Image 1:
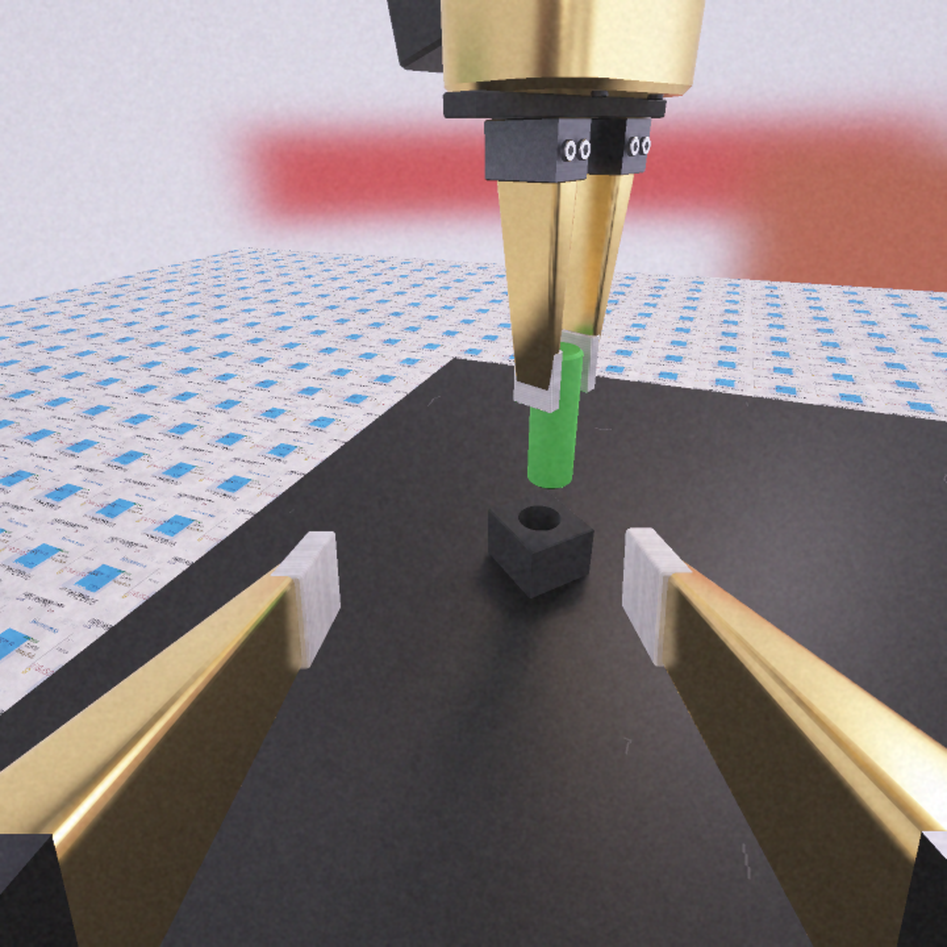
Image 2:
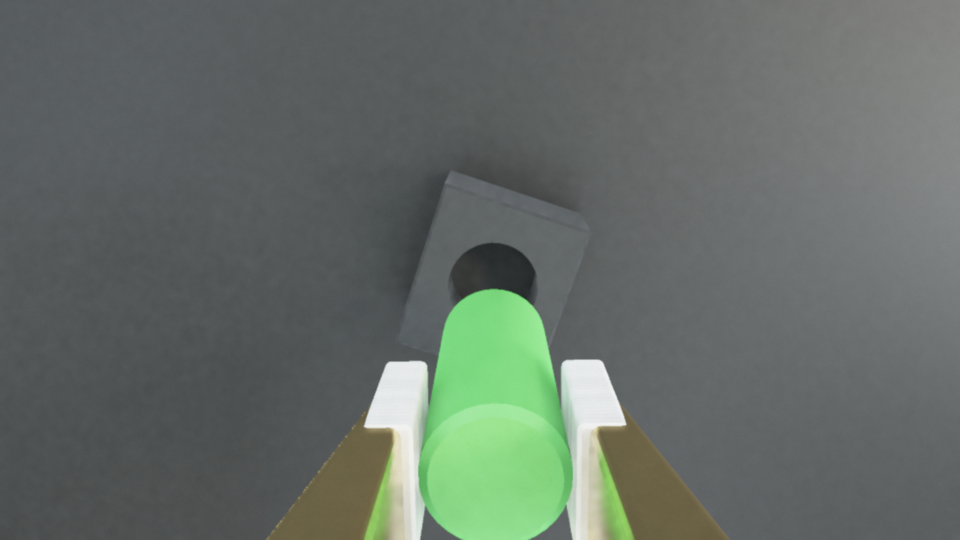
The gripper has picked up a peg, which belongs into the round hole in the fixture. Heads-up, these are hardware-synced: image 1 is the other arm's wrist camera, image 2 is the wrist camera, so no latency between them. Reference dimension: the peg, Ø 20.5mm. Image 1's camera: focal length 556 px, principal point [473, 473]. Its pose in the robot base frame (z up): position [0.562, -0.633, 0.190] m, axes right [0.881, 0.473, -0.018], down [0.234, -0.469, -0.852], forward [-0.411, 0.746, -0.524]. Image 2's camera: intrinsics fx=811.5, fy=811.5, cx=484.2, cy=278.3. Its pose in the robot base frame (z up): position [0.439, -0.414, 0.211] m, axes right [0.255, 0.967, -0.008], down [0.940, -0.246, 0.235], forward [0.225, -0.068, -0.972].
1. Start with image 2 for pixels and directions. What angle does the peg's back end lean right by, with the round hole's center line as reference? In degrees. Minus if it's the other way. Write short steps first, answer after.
Tip at [493, 336]
50 mm back along its center line: [495, 441]
If it were straight, that would be at [494, 441]
The difference has a component of 0.3 px right
At about 6.93 px/mm, that's 0.3 / 6.93 = 0.0 mm
Its back end leans asin(0.0 / 50) = 0° that way
So: 0

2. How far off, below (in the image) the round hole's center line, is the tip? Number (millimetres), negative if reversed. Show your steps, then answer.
Tip at [493, 336], round hole at [493, 286]
Gap along the axis ≈ 24.4 mm
Pushed straight in, it lands at [493, 304]
Its miss has a component of 17.7 px toward the bottom of the picture
Scale that way ≈ 4.15 px/mm
Offset = 17.7 / 4.15 = 4.3 mm
So: +4.3

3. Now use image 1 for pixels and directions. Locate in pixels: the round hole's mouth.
[539, 517]

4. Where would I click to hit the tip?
[549, 478]

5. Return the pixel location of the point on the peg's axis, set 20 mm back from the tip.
[551, 440]

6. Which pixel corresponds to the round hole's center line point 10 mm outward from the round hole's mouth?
[540, 501]

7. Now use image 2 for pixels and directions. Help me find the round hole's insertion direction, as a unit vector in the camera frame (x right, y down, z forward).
[0.01, -0.24, 0.97]

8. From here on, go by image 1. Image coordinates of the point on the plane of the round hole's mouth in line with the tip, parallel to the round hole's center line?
[546, 521]

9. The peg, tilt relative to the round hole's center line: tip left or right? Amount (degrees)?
0 deg
